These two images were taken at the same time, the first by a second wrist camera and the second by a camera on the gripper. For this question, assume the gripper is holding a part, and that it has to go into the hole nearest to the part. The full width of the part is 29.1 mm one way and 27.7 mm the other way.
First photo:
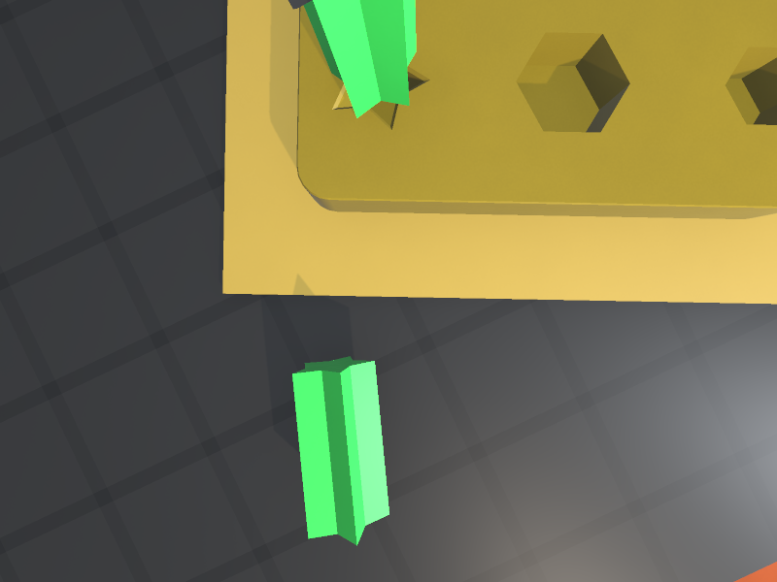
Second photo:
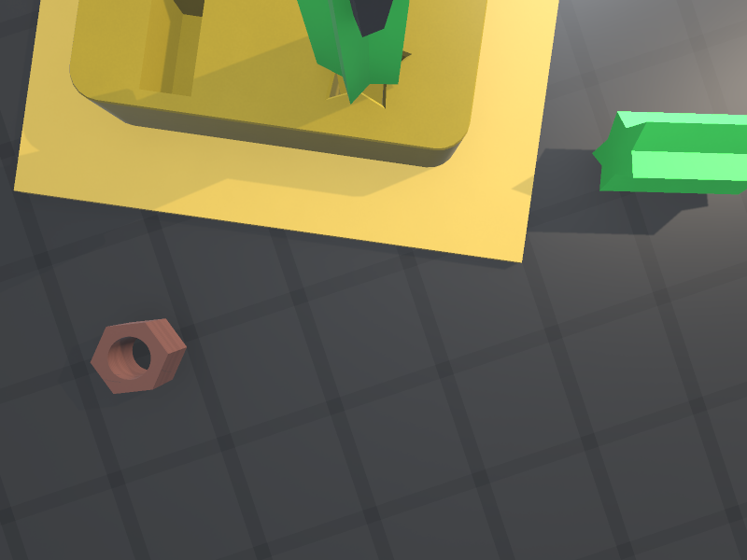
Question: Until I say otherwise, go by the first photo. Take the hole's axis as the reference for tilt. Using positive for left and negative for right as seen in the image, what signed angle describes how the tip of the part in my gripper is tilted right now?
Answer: -5°
